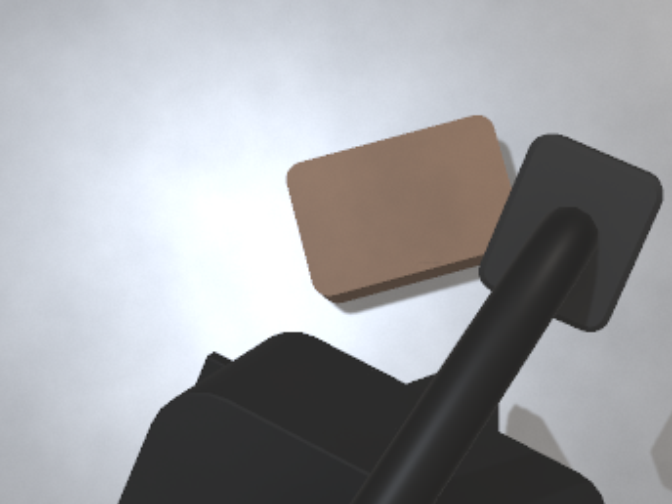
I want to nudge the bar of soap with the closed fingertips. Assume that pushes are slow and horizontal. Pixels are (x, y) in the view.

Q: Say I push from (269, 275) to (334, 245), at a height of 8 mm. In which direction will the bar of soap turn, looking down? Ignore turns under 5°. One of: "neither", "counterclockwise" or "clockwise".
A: neither
